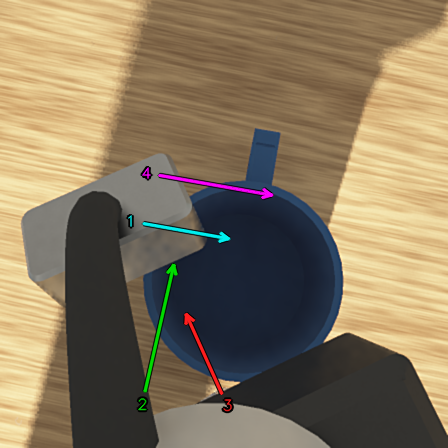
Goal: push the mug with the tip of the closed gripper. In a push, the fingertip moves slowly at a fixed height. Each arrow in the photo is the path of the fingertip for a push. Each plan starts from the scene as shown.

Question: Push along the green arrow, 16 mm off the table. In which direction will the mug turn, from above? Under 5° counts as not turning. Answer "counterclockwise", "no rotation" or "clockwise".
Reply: clockwise

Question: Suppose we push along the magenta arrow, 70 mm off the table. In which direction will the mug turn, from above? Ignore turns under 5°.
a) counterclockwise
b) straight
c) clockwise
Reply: c

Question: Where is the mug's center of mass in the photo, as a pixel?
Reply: [241, 268]
